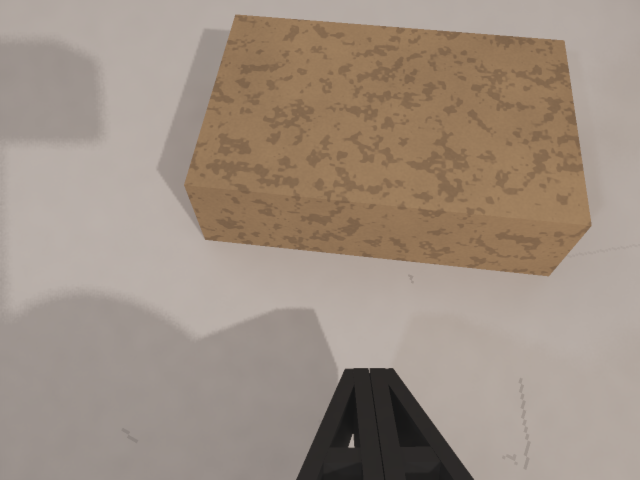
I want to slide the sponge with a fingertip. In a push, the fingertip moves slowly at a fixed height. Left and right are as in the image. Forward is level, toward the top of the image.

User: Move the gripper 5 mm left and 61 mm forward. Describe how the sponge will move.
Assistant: It slides, and turns clockwise by about 10° (seen from above).

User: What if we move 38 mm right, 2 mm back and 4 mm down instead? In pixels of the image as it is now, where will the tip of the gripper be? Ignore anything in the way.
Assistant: [545, 405]

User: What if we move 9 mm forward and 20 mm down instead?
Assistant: [360, 374]

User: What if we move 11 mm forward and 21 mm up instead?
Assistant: [373, 305]

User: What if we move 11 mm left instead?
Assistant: [315, 392]
